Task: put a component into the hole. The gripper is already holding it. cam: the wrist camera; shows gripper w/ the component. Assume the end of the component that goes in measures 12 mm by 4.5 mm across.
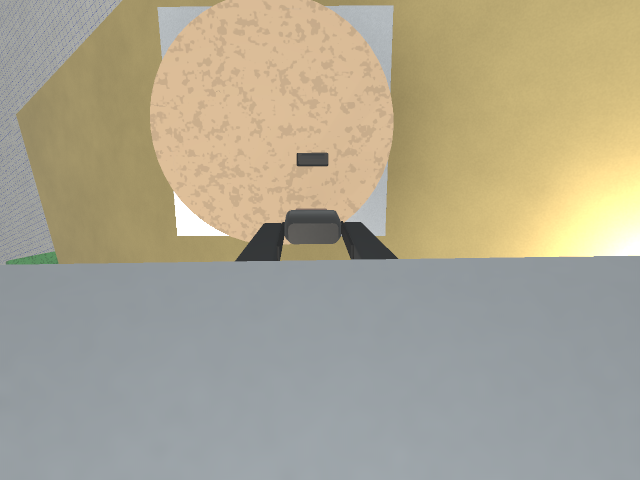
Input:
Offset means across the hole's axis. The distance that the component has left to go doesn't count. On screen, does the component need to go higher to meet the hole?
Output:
Yes
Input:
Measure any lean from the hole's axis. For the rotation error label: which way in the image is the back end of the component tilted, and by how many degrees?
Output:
Right, 2.9°
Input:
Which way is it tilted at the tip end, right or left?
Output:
left
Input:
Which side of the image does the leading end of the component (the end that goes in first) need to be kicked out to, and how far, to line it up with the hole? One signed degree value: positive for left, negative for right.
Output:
-2.9°
